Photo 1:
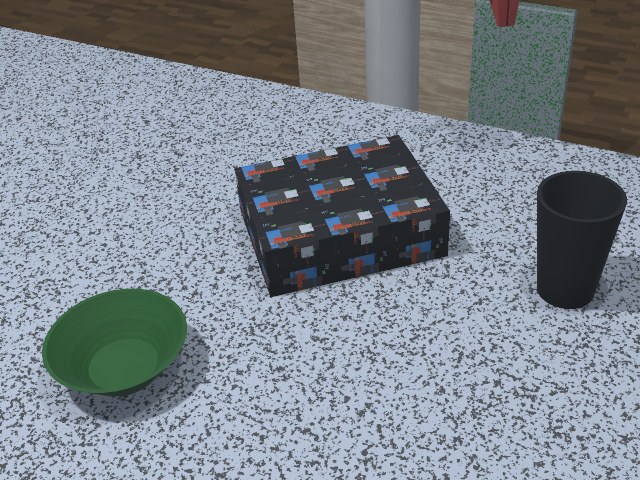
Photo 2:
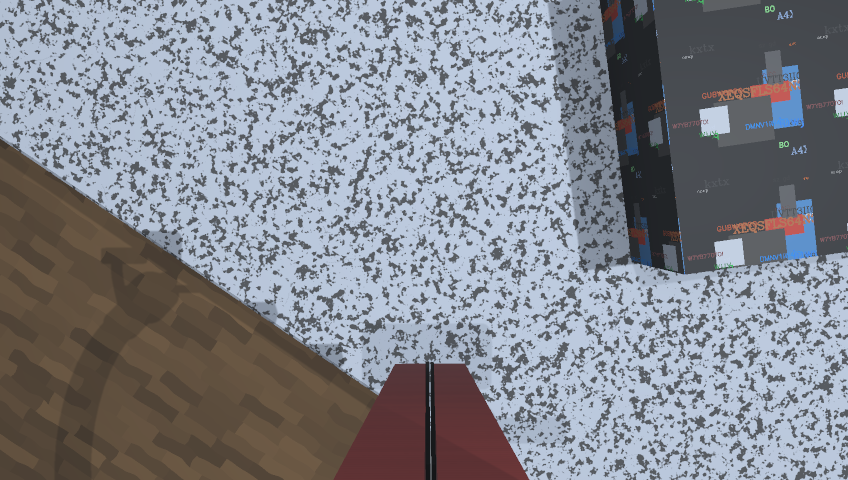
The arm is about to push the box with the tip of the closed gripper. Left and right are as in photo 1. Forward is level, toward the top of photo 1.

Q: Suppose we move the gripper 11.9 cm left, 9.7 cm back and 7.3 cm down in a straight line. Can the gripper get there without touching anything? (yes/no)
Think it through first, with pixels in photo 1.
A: Path of the gripper's tip: (506, 26) to (390, 150)
Height above the table: 15.8 cm to 8.5 cm
Nothing is in the way.
Answer: yes
